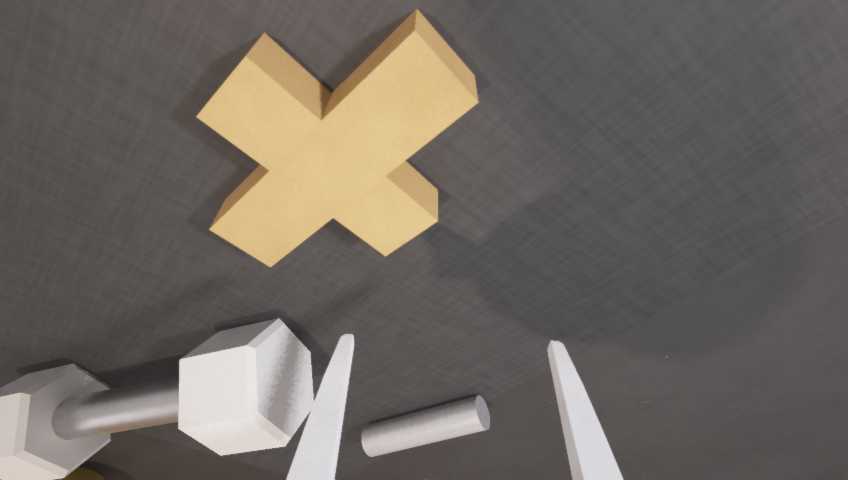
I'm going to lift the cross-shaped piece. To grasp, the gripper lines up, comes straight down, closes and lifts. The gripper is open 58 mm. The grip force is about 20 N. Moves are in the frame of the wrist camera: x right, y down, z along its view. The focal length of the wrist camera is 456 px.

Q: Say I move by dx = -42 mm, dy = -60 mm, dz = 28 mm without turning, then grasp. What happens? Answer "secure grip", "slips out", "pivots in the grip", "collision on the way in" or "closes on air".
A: secure grip
